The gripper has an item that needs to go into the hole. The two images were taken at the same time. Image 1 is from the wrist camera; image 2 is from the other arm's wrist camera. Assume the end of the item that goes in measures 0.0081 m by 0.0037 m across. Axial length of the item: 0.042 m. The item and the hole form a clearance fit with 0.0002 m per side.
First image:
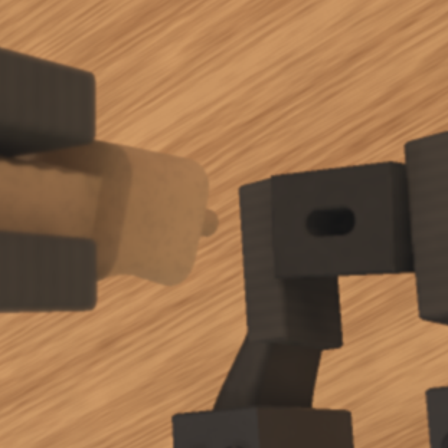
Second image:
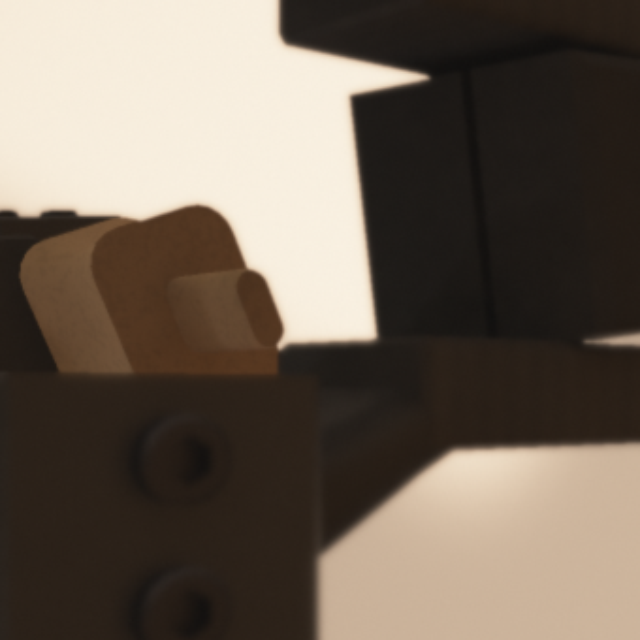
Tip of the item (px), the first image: (196, 220)
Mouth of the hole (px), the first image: (328, 222)
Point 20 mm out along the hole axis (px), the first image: (254, 218)
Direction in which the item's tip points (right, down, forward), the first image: [0.64, 0.00, 0.77]
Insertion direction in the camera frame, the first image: [0.63, -0.05, 0.78]
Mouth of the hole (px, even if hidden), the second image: (435, 222)
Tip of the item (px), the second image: (261, 308)
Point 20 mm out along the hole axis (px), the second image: (285, 240)
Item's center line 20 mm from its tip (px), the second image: (149, 319)
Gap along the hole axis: 25.0 mm
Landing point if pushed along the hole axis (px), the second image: (444, 294)
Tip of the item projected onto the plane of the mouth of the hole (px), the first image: (293, 224)
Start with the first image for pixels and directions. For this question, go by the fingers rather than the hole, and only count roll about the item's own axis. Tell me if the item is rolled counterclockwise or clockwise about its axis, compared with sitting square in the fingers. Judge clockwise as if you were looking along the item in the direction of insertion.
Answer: Clockwise
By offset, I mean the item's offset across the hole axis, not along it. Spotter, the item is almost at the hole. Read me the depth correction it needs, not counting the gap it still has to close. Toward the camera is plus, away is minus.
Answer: +6.2 mm
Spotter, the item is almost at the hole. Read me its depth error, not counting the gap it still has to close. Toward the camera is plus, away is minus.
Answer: -6.2 mm
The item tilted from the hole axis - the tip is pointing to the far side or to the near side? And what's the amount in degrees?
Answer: Near side, 1 degree
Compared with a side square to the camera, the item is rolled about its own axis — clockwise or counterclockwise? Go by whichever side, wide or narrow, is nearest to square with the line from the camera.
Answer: Clockwise
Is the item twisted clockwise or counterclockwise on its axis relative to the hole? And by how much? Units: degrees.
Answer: Clockwise, 16 degrees
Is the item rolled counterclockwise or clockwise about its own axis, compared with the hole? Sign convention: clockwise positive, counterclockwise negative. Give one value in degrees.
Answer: 16
